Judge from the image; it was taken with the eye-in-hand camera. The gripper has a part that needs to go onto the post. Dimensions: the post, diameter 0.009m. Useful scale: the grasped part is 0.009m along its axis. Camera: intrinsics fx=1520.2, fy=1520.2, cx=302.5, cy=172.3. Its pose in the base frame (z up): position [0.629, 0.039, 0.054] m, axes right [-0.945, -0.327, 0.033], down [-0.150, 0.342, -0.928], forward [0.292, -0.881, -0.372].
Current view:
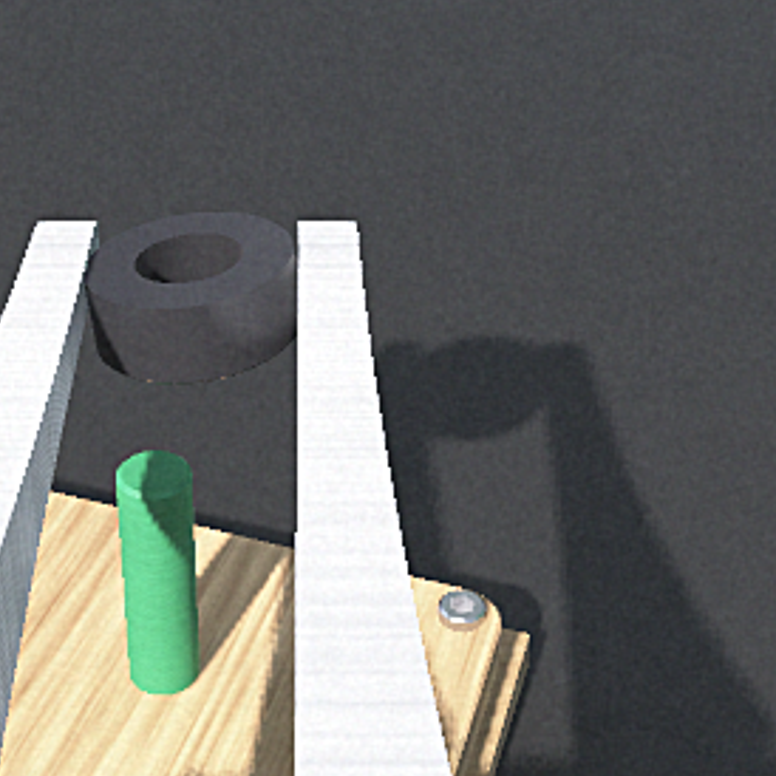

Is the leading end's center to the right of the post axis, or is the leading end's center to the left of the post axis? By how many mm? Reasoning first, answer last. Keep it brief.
Leading end at (199, 330), post at (153, 471)
Gap along the axis ≈ 20.4 mm
Pushed straight on, it lands at (205, 476)
Its miss has a component of 51.3 px right
Scale that way ≈ 8.51 px/mm
Offset = 51.3 / 8.51 = 6.0 mm
Final answer: 6.0 mm right
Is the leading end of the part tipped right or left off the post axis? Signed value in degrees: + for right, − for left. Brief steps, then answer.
Leading end at (199, 330)
10 mm back along its center line: (187, 250)
If it were straight, that would be at (196, 252)
The difference has a component of 9.1 px left
At about 9.21 px/mm, that's 9.1 / 9.21 = 1.0 mm
Its tail end leans asin(1.0 / 10) = 6° that way, so its leading end points right
Final answer: 6
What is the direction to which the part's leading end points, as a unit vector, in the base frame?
[-0.12, -0.07, -0.99]
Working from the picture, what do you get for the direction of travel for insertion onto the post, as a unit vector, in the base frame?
[0.00, -0.10, -1.00]
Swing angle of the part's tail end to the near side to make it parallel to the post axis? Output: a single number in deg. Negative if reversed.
4
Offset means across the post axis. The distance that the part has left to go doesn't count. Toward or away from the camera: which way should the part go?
Away from the camera
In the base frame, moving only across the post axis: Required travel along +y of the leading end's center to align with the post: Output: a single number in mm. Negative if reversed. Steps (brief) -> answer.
Move right ≈ -6.0 mm, along [-0.91, -0.42, 0.04]
Move to the far side ≈ 1.5 mm, along [0.42, -0.90, 0.09]
y: -6.0 × -0.42 + 1.5 × -0.9 = 1.2 mm
Final answer: 1.2
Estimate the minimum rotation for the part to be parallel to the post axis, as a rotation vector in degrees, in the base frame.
[-2, -7, 1]
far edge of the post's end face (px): (153, 450)
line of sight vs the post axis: 52 deg
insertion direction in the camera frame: [0.00, 0.89, 0.46]
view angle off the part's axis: 61 deg
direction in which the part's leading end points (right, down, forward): [0.11, 0.91, 0.39]
